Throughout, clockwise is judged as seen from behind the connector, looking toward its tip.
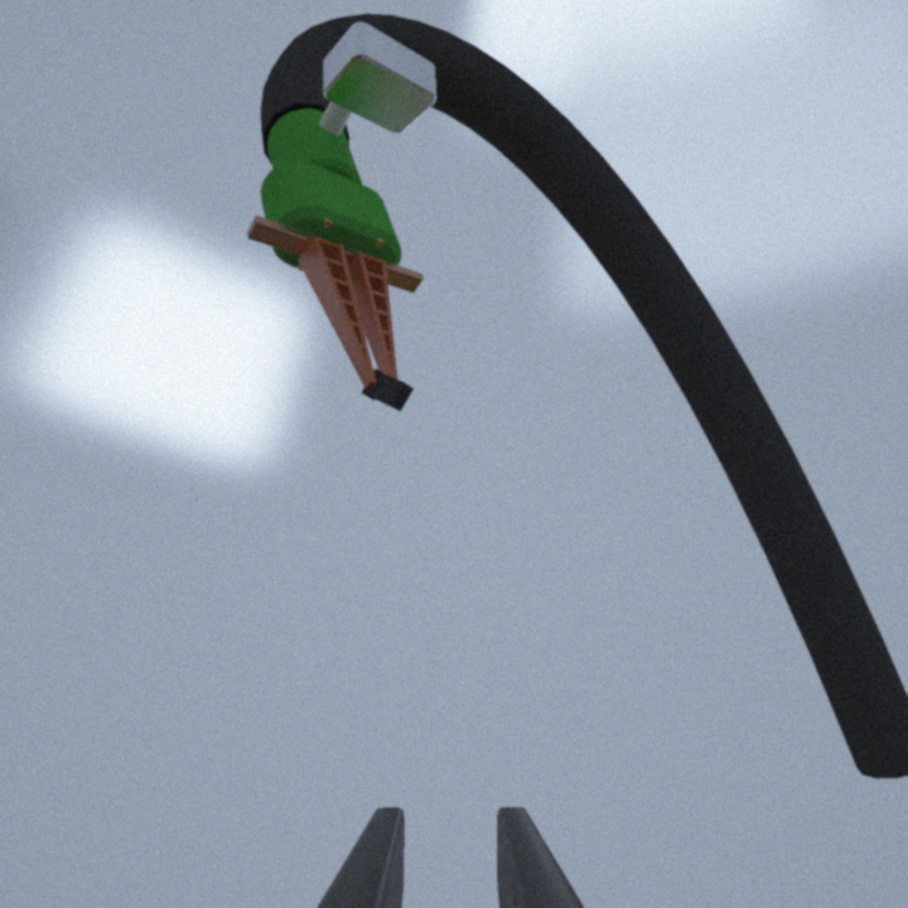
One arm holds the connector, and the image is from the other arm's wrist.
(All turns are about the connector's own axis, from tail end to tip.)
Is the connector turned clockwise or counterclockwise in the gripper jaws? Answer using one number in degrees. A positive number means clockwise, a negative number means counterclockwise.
-18
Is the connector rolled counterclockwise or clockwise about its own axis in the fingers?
counterclockwise
